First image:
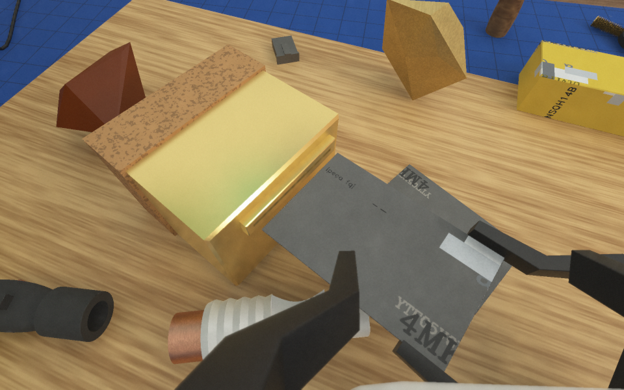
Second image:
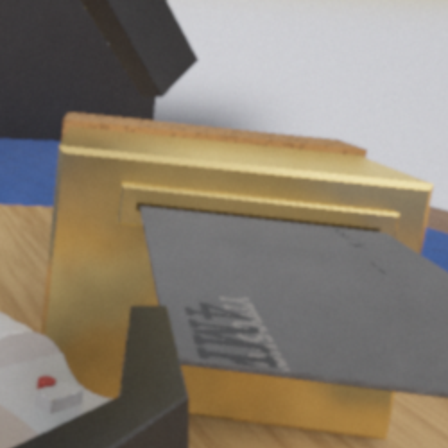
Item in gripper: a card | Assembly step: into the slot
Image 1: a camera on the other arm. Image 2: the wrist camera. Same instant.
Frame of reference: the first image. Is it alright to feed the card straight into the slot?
Yes. It's lined up and straight, so push it straight in.
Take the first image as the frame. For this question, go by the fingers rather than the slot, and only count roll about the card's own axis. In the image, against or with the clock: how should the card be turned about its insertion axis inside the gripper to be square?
against the clock
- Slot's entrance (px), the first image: (295, 184)
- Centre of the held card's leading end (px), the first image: (302, 188)
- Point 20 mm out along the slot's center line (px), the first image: (328, 208)
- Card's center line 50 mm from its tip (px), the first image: (394, 253)
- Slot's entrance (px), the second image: (256, 219)
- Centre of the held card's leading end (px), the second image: (261, 221)
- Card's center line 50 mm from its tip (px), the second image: (325, 290)
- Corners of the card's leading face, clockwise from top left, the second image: (146, 206), (379, 232), (379, 236), (146, 210)
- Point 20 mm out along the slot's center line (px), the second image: (275, 240)
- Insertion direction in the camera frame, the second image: [0.10, -0.16, 0.98]
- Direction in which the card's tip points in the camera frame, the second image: [0.10, -0.16, 0.98]
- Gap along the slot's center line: 4.3 mm
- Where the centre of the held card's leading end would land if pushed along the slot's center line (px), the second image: (257, 217)
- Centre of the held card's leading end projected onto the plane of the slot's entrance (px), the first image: (295, 183)
